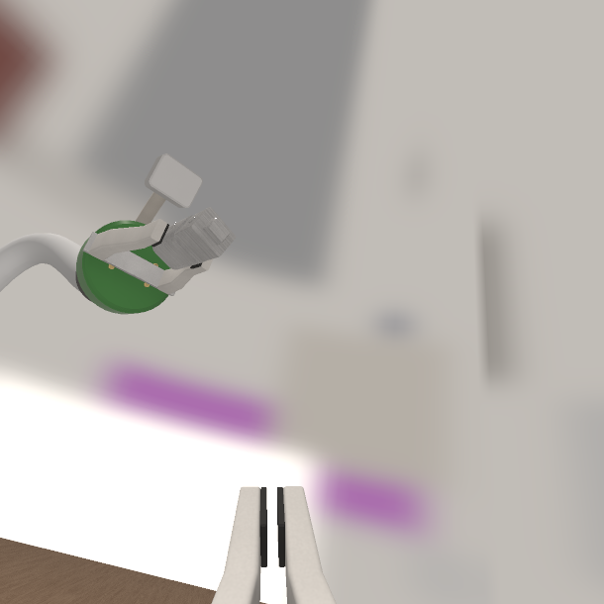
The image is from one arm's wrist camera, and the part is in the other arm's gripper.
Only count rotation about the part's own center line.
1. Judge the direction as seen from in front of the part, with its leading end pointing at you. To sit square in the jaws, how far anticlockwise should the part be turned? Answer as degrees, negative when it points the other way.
17
